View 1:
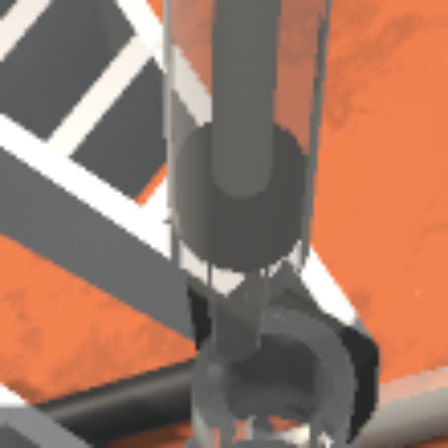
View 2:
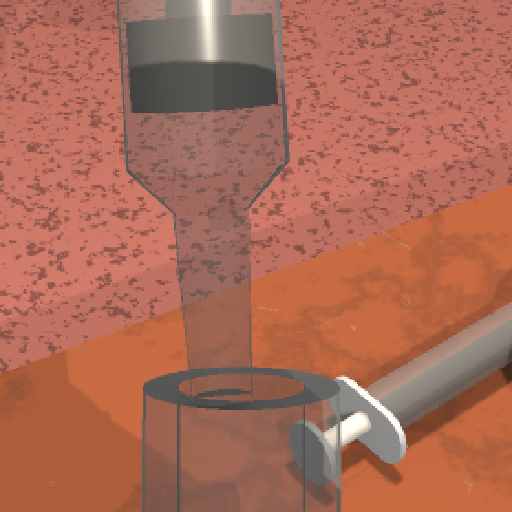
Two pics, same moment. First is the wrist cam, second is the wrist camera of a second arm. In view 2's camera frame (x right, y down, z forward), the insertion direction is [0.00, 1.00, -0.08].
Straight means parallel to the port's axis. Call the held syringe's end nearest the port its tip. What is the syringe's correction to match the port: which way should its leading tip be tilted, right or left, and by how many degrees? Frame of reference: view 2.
Left, 4 degrees

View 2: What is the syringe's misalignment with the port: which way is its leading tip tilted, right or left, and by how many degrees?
Right, 4 degrees
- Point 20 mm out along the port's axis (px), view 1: (280, 274)
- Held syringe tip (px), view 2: (222, 397)
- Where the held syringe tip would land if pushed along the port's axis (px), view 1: (236, 340)
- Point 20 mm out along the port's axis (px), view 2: (241, 98)
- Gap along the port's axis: 0.3 mm
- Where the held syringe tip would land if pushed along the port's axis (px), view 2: (222, 402)
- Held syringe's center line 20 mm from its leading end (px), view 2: (203, 95)
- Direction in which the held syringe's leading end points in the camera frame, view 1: [0.00, 0.35, 0.94]
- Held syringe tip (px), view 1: (236, 339)
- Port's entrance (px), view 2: (241, 386)

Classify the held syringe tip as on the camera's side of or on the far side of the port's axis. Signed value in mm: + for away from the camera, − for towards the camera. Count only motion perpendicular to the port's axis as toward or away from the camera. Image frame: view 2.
-4.7

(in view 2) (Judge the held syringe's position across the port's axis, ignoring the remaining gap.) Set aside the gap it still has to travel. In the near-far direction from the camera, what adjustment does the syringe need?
Move it farther from the camera.
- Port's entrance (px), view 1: (273, 382)

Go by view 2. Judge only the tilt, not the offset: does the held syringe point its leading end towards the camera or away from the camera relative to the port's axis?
Away

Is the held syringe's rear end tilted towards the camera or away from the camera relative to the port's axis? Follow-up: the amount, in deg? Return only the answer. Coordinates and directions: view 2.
Towards, 2°
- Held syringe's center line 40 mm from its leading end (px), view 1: (245, 46)
